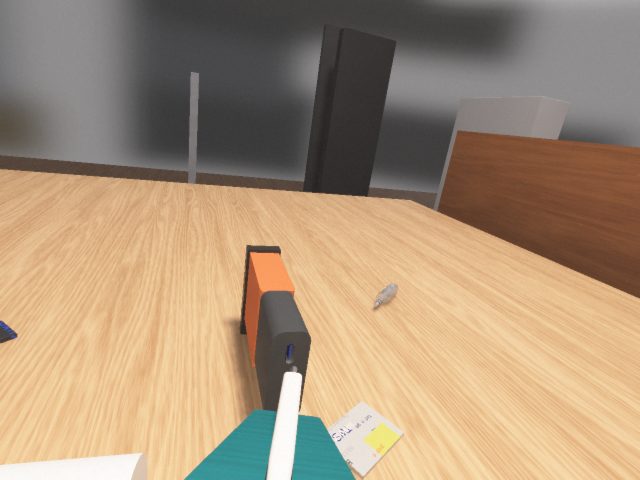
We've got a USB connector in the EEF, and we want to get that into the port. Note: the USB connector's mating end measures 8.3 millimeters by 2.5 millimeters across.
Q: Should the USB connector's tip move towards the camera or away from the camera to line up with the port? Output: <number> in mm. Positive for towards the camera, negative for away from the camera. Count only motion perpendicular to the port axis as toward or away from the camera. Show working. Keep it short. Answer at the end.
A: Tip at (293, 375), port at (290, 353)
Gap along the axis ≈ 7.1 mm
Pushed straight in, it lands at (289, 362)
Its miss has a component of 8.0 px away from the camera
Scale that way ≈ 2.08 px/mm
Offset = 8.0 / 2.08 = 3.8 mm
Answer: 3.8
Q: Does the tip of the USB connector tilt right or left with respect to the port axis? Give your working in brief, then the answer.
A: Tip at (293, 375)
30 mm back along its center line: (283, 445)
If it were straight, that would be at (314, 446)
The difference has a component of 29.9 px left
At about 3.59 px/mm, that's 29.9 / 3.59 = 8.3 mm
Its back end leans asin(8.3 / 30) = 16° that way, so its tip points right
Answer: right
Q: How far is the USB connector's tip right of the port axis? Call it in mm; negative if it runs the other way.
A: -1.5
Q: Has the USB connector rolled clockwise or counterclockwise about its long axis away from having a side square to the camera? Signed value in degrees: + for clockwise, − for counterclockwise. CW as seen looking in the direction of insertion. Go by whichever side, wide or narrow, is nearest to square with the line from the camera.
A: 0
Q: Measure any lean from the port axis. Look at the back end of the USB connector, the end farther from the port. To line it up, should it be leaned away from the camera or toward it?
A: Away
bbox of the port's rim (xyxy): [285, 343, 295, 363]
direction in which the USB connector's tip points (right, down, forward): [0.02, -0.29, 0.96]
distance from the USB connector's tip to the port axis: 4.1 mm
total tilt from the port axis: 18°
